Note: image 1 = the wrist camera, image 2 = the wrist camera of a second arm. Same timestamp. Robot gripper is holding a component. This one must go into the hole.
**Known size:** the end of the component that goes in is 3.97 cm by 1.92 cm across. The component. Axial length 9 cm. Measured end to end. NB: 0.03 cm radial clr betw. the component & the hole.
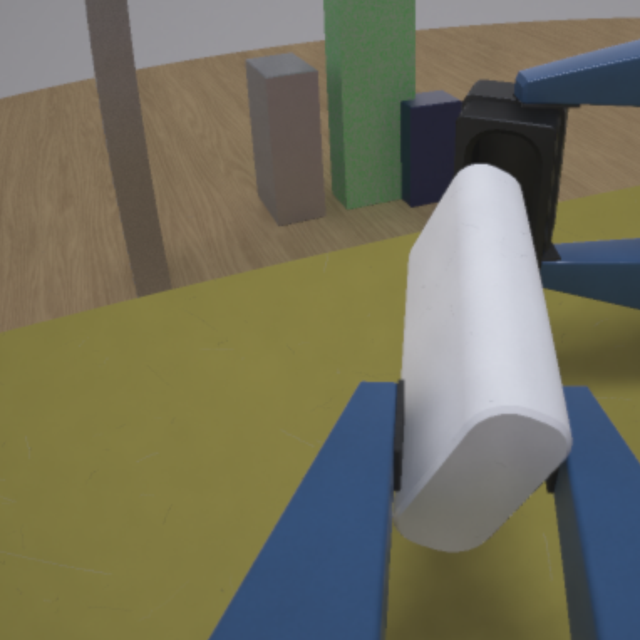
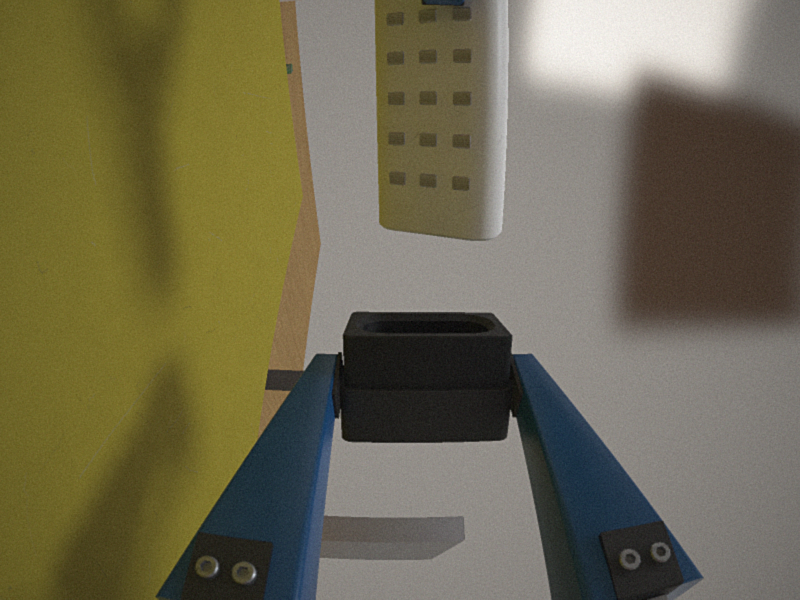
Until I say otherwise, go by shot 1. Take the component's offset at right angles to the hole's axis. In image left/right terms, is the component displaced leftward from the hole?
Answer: Yes
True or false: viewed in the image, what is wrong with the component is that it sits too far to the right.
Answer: False
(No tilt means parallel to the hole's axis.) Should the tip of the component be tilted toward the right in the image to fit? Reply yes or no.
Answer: yes
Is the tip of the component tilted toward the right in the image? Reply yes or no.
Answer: no
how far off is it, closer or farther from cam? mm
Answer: closer, 2.5 mm
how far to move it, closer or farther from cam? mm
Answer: farther, 2.5 mm
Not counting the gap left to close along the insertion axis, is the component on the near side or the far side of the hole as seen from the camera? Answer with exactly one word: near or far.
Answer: near
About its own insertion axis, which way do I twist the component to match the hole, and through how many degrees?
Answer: Counterclockwise, through 26 degrees.
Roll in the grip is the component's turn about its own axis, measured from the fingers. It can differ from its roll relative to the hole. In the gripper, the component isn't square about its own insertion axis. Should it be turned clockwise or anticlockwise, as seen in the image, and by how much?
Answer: anticlockwise, 26°
